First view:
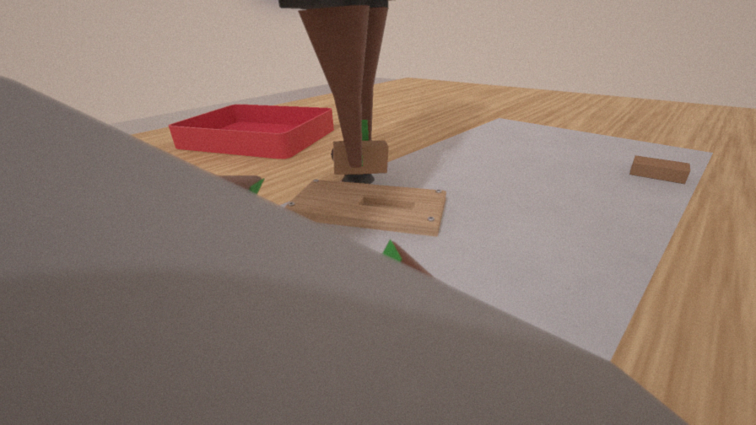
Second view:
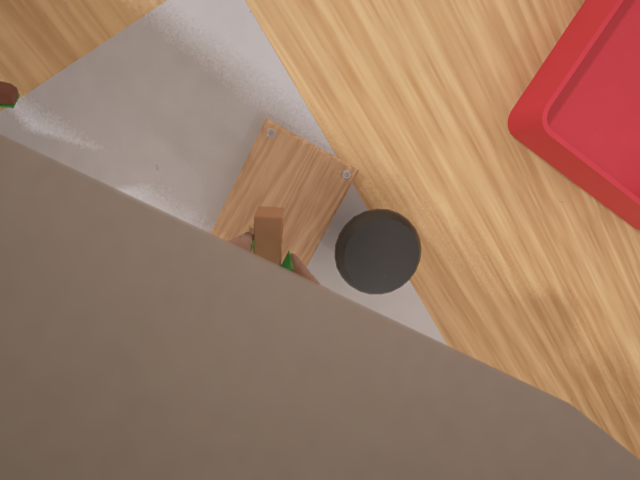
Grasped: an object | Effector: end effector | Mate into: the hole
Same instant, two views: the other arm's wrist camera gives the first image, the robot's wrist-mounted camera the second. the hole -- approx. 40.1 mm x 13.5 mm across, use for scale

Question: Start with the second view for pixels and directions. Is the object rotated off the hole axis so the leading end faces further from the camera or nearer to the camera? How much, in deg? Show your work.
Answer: Leading end at [269, 245]
10 mm back along its center line: [268, 252]
If it were straight, that would be at [269, 251]
The difference has a component of 1.5 px further from the camera
At about 2.14 px/mm, that's 1.5 / 2.14 = 0.7 mm
Its back end leans asin(0.7 / 10) = 4° that way, so its leading end points nearer to the camera
So: Nearer, 4 degrees
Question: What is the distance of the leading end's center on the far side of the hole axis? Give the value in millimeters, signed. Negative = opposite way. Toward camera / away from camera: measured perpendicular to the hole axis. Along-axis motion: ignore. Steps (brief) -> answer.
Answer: The second view: leading end at [269, 245], hole at [245, 265]
The first view: leading end at [360, 171], hole at [386, 202]
Let g be the gap along the axis, d the offset away from the second view's camera, and s the offset to the right in the second view
s ≈ 9.8 mm
In the second view it looks -12.0 mm out along the axis: 0.31 g + 0.95 d - 0.08 s = -12.0
In the first view it looks 23.6 mm out along the axis: 0.89 g + 0.46 s = 23.6
Solving: g = 21.5 mm, d = -18.8 mm
So: -18.8
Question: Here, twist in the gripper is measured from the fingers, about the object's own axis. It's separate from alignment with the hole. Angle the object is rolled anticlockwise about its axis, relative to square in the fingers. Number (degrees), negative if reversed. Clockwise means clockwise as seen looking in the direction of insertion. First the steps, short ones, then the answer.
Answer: Across its leading end, its midline runs from [258, 245] to [280, 246]
Square in the fingers, that would run from [259, 241] to [279, 250]
So it's rolled about 24° anticlockwise
So: 24
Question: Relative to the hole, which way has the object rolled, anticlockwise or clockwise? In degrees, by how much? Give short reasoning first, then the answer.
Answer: Across its leading end, its midline runs from [258, 245] to [280, 246]
Matched to the hole, that would run from [259, 241] to [279, 250]
So it's rolled about 24° anticlockwise
So: Anticlockwise, 24 degrees
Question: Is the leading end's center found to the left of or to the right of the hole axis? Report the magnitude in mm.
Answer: Right, 9.8 mm
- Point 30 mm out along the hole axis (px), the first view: [385, 164]
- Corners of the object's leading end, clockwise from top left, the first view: [334, 168], [383, 167], [386, 173], [335, 174]
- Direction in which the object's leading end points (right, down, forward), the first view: [-0.03, 0.87, 0.49]
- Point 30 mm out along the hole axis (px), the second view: [239, 284]
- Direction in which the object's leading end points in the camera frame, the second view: [-0.07, -0.29, 0.95]
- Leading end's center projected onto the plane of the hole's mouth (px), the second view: [270, 236]
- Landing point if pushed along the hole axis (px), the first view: [361, 197]
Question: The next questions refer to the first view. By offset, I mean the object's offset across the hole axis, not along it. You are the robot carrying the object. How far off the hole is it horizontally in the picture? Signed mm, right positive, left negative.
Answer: -18.4 mm
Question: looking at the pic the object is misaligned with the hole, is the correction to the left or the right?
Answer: to the right
